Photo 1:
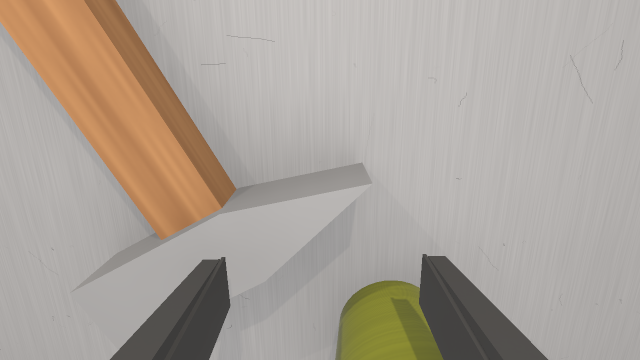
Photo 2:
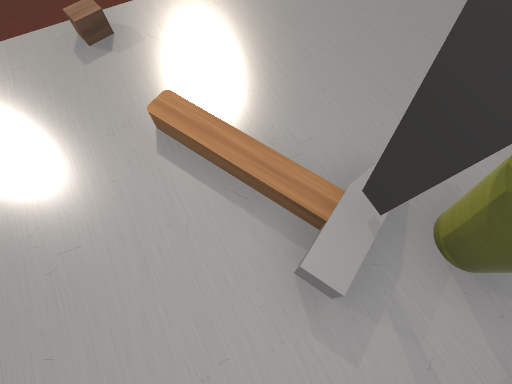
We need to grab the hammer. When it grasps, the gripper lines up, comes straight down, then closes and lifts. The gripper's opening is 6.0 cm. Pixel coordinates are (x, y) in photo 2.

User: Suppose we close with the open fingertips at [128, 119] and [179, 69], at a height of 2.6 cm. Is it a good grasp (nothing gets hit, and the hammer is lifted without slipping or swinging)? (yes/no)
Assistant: no
